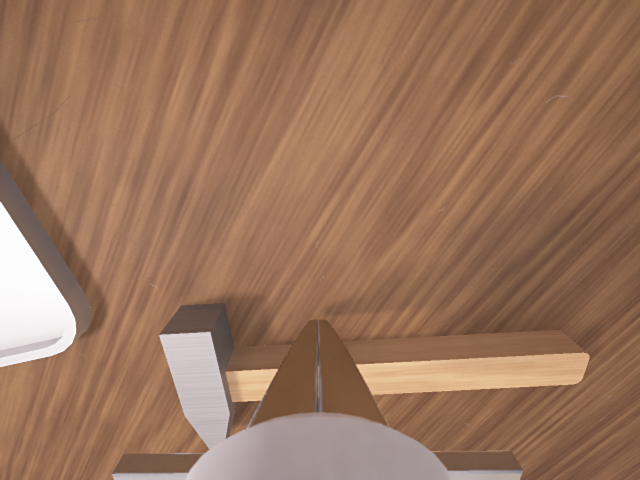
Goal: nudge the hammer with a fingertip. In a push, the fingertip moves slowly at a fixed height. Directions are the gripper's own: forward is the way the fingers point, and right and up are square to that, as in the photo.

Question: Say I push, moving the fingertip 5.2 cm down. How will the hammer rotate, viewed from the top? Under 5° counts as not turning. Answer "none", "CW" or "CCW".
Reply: CW

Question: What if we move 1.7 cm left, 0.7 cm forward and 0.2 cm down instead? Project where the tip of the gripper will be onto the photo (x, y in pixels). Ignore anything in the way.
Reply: (286, 318)
